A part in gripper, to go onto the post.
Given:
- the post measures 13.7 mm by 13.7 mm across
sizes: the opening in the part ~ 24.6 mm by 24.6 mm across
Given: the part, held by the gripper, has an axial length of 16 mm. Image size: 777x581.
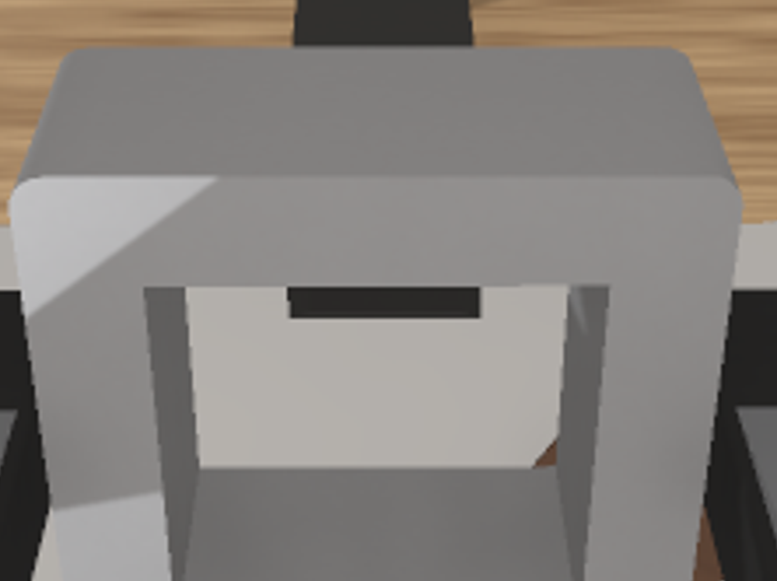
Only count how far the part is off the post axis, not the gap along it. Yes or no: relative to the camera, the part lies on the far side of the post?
Yes
